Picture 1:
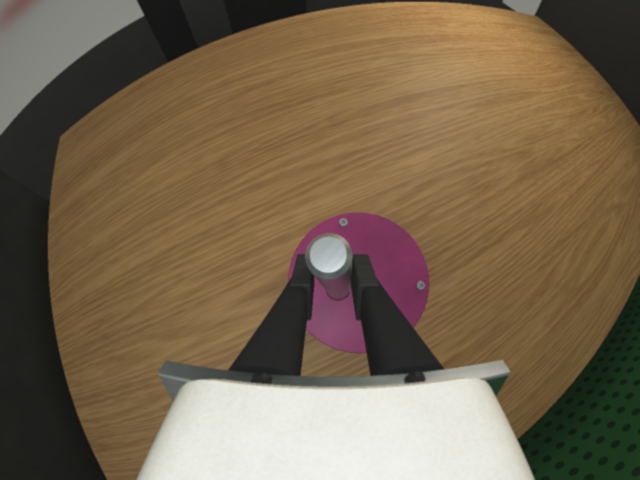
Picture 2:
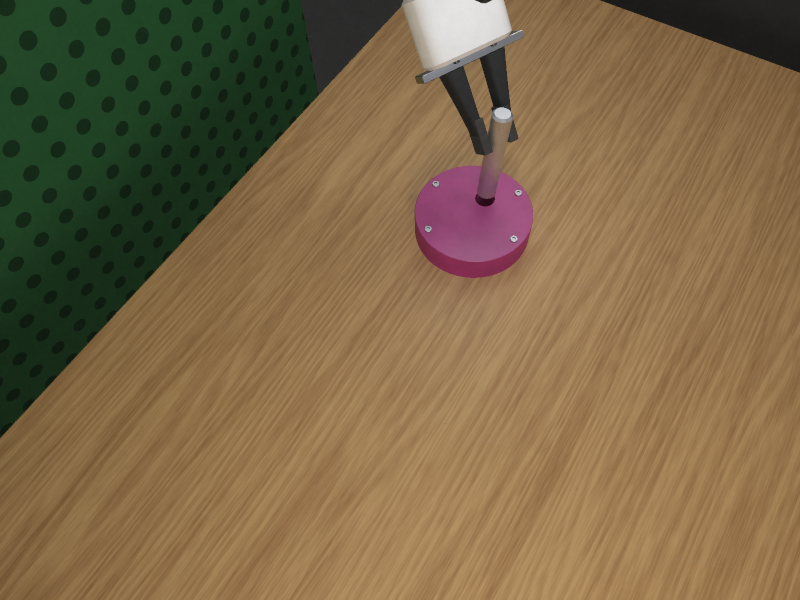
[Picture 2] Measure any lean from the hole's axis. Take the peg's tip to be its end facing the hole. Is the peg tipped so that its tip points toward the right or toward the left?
Its tip points toward the left.
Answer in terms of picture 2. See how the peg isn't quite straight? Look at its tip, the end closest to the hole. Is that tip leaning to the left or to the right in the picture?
Left
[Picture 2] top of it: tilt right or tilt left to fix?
left
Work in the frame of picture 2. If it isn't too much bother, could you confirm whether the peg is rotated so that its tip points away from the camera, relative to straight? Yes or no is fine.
No
